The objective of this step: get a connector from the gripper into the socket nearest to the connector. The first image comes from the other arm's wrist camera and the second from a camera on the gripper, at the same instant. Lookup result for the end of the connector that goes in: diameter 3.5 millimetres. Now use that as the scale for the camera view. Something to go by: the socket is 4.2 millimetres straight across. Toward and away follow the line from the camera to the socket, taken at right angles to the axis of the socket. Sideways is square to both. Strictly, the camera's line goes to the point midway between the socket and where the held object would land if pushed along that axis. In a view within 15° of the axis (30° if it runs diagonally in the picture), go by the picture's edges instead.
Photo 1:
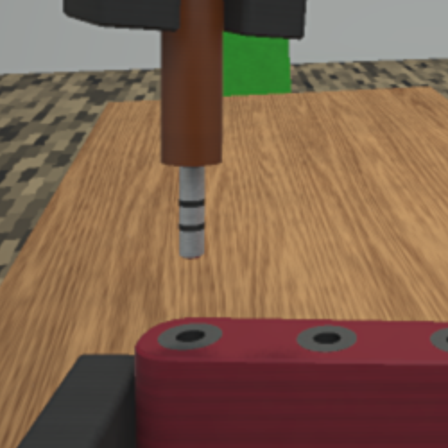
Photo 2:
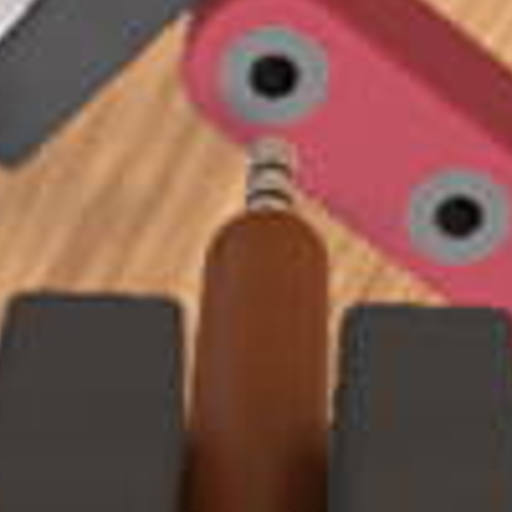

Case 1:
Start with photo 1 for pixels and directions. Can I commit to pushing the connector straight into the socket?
Yes. It's lined up and straight, so guide it straight in.
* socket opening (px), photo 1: [190, 336]
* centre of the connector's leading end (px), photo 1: [191, 256]
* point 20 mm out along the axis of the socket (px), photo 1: [190, 203]
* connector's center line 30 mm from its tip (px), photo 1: [192, 48]
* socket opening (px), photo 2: [274, 76]
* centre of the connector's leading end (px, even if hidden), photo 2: [272, 152]
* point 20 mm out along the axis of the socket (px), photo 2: [265, 215]
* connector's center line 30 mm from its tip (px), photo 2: [257, 425]
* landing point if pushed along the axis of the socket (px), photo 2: [277, 74]
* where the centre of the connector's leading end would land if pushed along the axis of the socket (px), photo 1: [191, 335]
